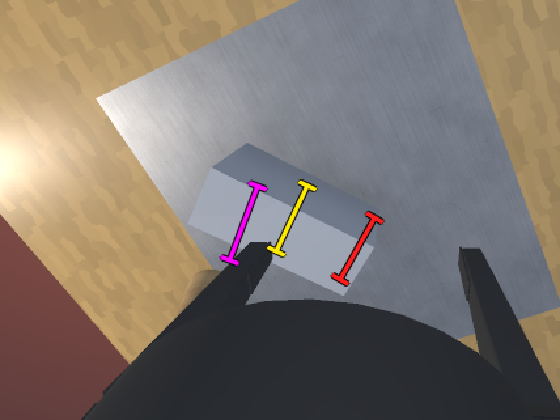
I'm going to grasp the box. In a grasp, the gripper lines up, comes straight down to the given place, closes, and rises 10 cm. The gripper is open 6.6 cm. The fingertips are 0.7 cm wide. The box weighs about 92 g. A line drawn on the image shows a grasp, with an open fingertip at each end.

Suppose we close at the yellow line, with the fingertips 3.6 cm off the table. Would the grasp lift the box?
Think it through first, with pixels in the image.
Open fingertips: (276, 251) and (307, 185)
Way in: clear.
The fingers overlap it by 2.1 cm from their tips.
Width at the pads: 5.0 cm
Once gripped, the pads press on it head-on.
Weight: about 92 g
Center of mass: (293, 216), 0.1 cm horizontally from the middle of where it's gripped
The pads can hold that.
Answer: Yes.
